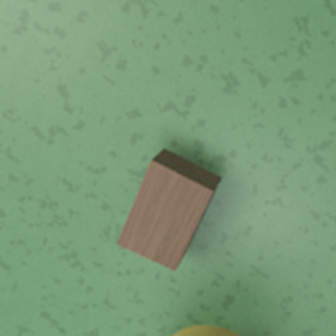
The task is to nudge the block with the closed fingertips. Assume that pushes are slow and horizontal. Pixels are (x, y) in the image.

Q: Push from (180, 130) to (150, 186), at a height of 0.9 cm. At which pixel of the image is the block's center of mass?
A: (169, 210)

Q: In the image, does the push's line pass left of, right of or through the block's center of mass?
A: Left of it

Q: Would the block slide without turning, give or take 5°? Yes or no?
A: No
